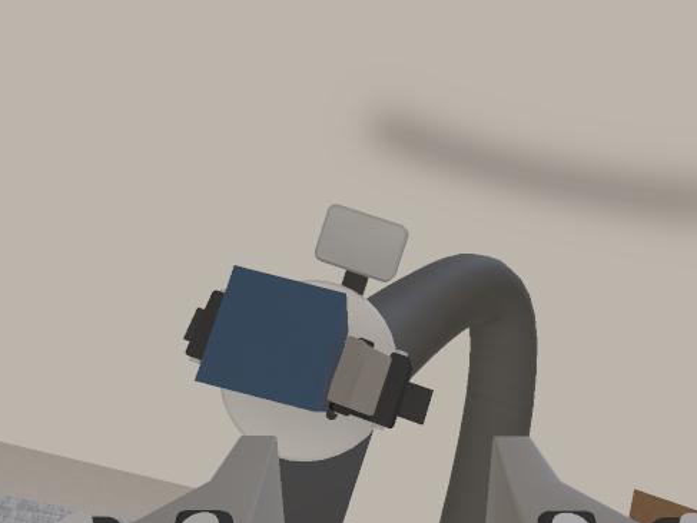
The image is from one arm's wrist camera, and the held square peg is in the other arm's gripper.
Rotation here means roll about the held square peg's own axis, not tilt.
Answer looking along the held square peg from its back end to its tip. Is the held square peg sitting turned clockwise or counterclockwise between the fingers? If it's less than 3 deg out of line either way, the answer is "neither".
Clockwise
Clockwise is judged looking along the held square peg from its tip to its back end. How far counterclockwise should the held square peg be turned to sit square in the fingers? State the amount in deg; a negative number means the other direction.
-5.2
